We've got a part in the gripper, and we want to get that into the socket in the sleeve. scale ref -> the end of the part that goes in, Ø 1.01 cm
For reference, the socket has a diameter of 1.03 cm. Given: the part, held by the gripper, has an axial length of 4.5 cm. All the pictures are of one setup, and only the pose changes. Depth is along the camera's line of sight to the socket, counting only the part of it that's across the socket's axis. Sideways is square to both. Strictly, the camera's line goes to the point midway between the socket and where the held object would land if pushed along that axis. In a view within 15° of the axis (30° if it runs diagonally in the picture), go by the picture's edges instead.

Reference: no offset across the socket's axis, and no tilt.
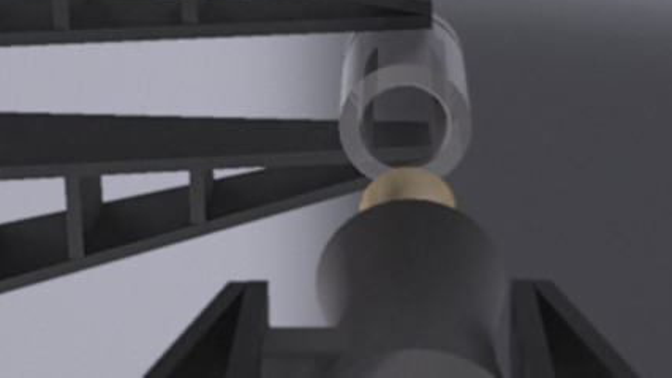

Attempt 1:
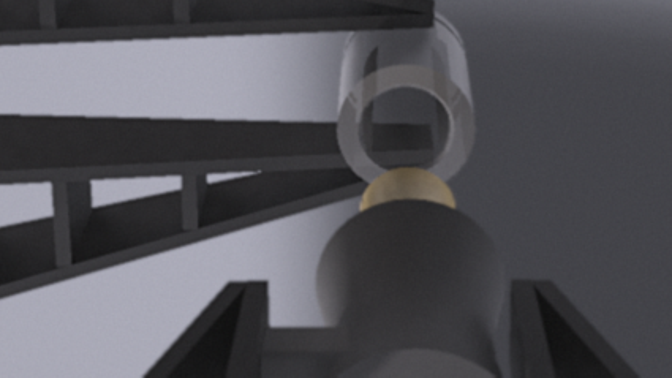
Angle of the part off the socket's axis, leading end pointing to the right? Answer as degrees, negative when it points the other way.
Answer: 0

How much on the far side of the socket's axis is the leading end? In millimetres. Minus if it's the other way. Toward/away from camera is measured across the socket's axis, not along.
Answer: 2.6

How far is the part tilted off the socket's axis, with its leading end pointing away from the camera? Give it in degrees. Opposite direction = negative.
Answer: 0
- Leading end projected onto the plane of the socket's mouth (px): (406, 150)

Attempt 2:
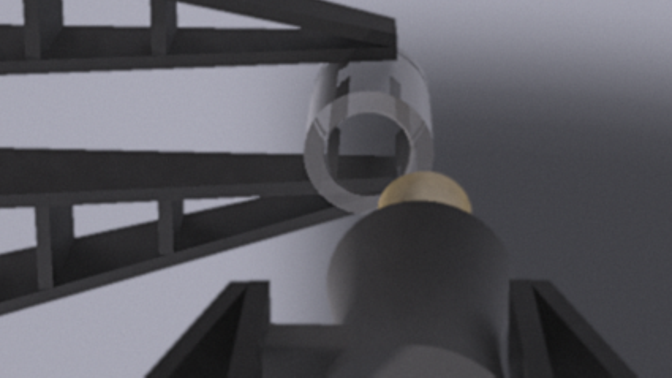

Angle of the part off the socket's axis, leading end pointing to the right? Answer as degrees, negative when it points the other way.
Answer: 2

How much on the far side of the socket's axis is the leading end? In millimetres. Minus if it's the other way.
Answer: -2.4

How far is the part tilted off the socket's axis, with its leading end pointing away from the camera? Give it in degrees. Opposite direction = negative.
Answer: -2
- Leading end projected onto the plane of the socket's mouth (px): (419, 134)

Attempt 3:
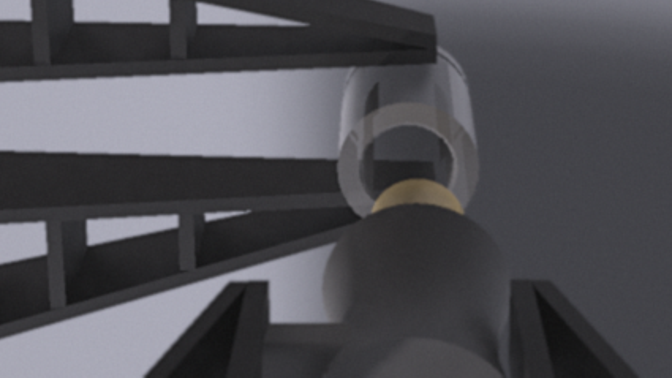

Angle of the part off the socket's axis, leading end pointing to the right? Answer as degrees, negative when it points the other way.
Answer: 1

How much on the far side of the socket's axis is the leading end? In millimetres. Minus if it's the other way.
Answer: 1.6

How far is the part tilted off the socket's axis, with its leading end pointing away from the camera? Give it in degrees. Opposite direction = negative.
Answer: 2
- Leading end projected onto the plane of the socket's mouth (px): (416, 181)

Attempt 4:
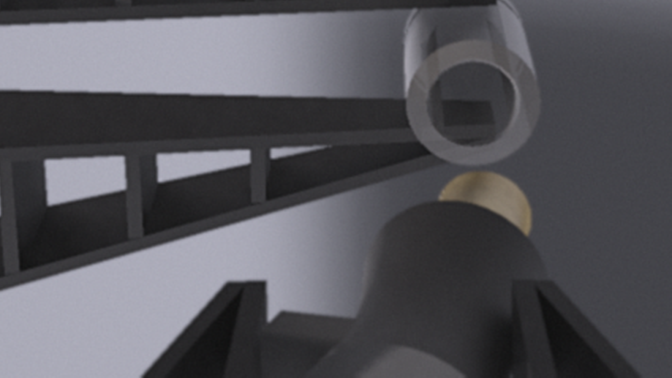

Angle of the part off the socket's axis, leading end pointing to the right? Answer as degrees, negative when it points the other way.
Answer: 13

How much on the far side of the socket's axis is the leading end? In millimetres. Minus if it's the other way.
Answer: 3.8

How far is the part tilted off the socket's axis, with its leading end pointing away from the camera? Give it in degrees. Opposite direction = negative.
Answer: 2
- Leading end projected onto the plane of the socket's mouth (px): (475, 132)

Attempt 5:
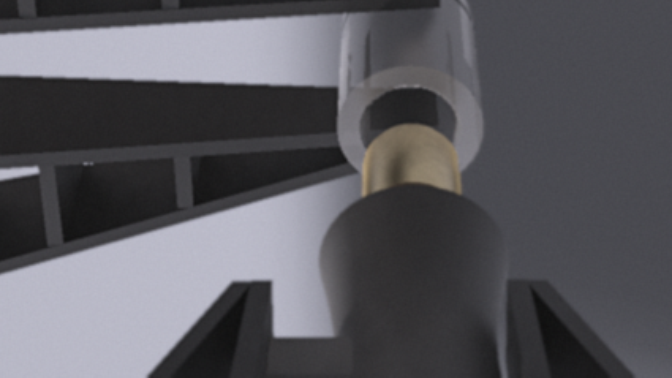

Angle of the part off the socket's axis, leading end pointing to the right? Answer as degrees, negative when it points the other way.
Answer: 0

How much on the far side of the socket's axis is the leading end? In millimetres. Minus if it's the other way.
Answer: 0.1

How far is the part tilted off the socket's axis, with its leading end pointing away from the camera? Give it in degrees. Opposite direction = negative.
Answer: 0
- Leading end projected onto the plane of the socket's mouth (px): (410, 129)

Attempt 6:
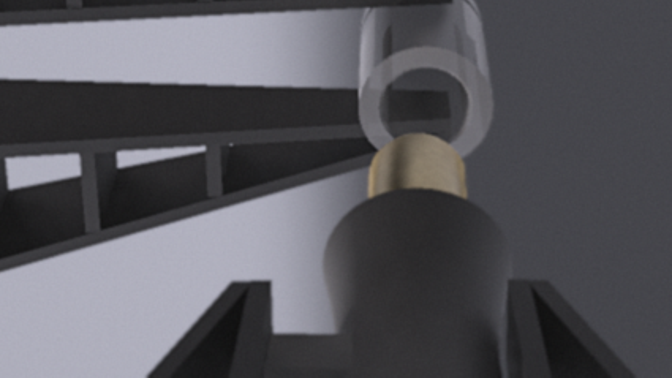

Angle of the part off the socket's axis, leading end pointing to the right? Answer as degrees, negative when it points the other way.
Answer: 1

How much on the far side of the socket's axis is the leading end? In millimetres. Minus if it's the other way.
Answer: -2.6

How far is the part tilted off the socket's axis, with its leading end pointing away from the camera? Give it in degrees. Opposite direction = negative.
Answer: -3
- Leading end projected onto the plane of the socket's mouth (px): (414, 88)

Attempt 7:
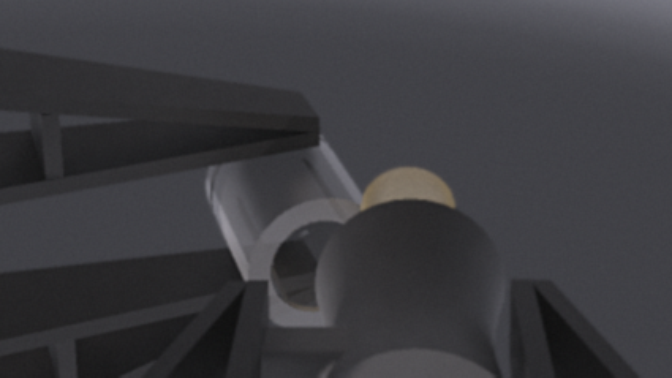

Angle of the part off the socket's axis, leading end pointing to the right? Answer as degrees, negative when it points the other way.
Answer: 15

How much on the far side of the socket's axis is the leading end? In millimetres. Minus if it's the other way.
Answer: -1.8

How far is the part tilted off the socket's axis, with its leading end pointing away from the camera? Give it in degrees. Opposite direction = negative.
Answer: 10
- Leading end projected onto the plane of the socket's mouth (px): (400, 195)
